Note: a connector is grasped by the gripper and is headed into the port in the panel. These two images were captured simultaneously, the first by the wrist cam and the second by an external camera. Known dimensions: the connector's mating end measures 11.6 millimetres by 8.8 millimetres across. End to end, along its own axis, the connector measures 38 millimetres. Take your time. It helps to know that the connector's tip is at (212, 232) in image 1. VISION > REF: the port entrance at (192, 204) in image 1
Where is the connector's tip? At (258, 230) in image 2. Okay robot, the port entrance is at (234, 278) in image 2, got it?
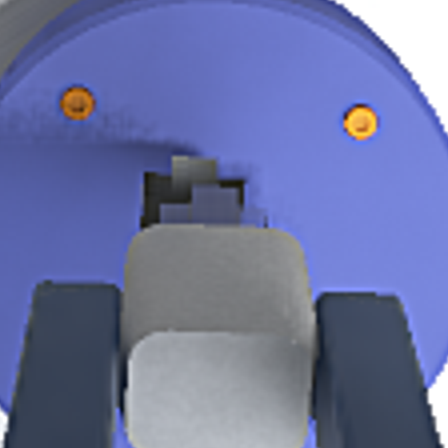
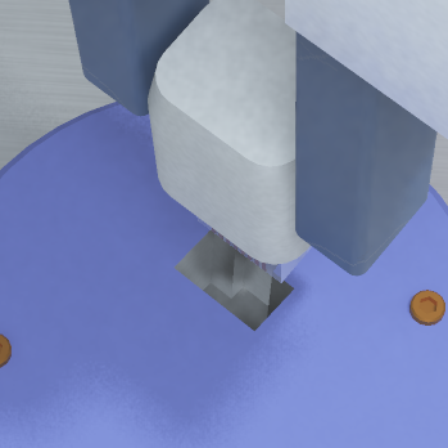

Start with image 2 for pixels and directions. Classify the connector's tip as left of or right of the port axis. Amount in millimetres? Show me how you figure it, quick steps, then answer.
Tip at (258, 230), port at (234, 278)
Gap along the axis ≈ 13.6 mm
Pushed straight in, it lands at (252, 284)
Its miss has a component of 19.4 px right
Scale that way ≈ 8.77 px/mm
Offset = 19.4 / 8.77 = 2.2 mm
Answer: Right, 2.2 mm
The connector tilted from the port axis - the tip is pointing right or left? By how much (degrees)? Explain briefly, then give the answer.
Tip at (258, 230)
30 mm back along its center line: (254, 115)
If it were straight, that would be at (272, 89)
The difference has a component of 16.0 px left
At about 10.39 px/mm, that's 16.0 / 10.39 = 1.5 mm
Its back end leans asin(1.5 / 30) = 3° that way, so its tip points right
Answer: Right, 3°
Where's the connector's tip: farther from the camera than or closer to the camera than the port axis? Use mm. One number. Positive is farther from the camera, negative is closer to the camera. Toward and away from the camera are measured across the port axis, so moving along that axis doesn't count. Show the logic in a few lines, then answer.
Image 2: tip at (258, 230), port at (234, 278)
Image 1: tip at (212, 232), port at (192, 204)
Let g be the gap along the axis, d the offset away from image 2's camera, and s the offset to the right in image 2
s ≈ 2.2 mm
In image 2 it looks 5.3 mm out along the axis: 0.44 g + 0.9 d - 0.01 s = 5.3
In image 1 it looks 3.1 mm out along the axis: 0.27 g - 0.81 d - 0.52 s = 3.1
Solving: g = 13.6 mm, d = -0.7 mm
Answer: -0.7
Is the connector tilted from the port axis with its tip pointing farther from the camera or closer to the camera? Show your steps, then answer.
If it were straight, the connector would be seen about 27° from end-on
It's seen about 22° from end-on
Its back end leans 27 - 22 = 5° closer to the camera, so its tip points farther from the camera
Answer: Farther
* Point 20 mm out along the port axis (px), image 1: (191, 254)
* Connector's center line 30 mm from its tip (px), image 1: (216, 357)
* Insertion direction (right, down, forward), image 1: [-0.01, -0.22, 0.98]
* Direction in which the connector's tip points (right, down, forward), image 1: [-0.01, -0.32, 0.95]
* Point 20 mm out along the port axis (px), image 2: (240, 195)
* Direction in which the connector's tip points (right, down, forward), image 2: [0.03, 0.34, 0.94]
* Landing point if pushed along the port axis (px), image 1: (211, 199)
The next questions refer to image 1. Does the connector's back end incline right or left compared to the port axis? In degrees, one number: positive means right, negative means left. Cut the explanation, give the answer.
0
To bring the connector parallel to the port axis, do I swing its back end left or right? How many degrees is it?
0°
